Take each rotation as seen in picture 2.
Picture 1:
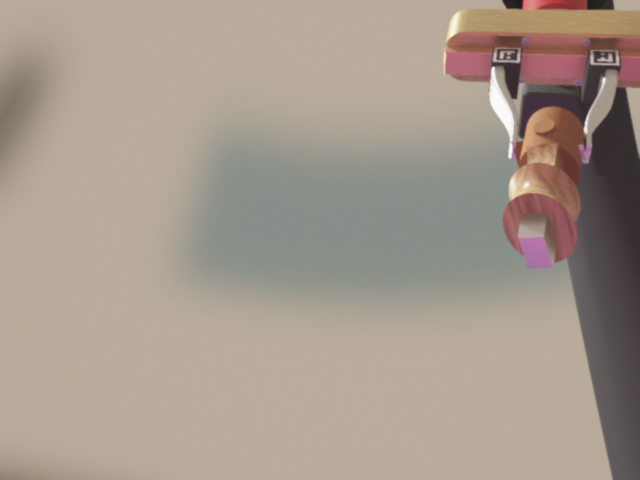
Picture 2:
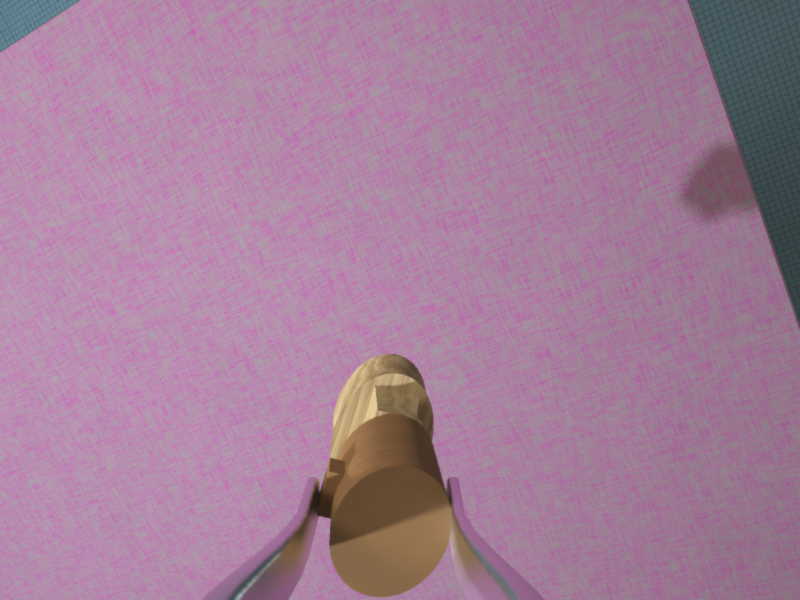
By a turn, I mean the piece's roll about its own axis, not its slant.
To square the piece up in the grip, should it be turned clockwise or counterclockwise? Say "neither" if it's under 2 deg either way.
counterclockwise
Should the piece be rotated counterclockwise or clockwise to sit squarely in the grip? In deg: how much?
17 deg counterclockwise
